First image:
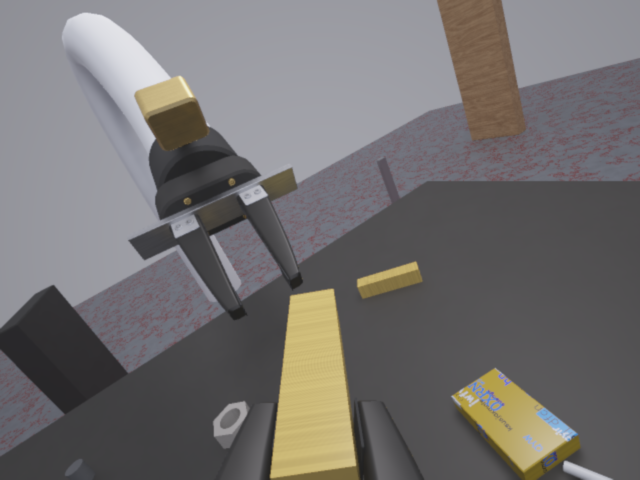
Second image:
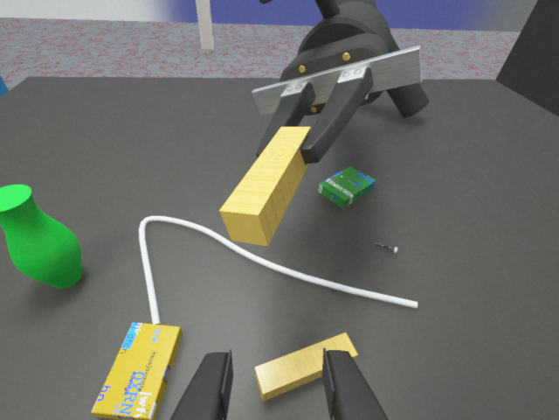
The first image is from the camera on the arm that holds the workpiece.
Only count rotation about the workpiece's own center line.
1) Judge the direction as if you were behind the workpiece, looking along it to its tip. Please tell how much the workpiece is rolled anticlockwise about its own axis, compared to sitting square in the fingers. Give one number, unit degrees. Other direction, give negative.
9
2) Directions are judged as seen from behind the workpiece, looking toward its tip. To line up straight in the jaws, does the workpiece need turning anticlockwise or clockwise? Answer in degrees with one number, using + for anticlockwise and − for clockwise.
-9
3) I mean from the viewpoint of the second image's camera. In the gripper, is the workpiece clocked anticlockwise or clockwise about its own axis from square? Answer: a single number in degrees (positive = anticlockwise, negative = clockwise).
-9
